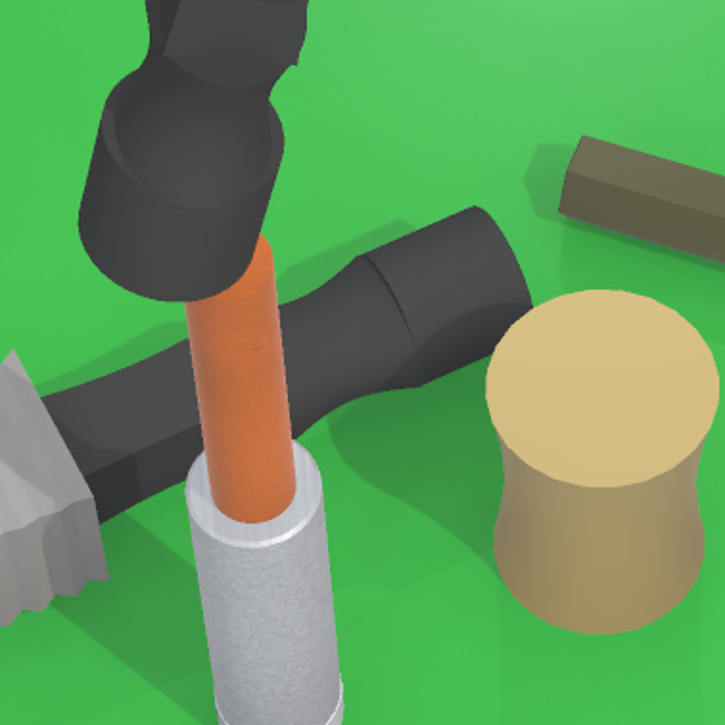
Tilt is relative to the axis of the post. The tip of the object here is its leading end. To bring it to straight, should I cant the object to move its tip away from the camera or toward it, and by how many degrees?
Tip away from the camera, 3°
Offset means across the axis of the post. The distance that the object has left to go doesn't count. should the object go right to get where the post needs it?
yes
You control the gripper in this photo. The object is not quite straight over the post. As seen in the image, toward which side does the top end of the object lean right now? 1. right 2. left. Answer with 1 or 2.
1
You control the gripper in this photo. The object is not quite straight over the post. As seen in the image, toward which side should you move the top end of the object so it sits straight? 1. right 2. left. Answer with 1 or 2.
2
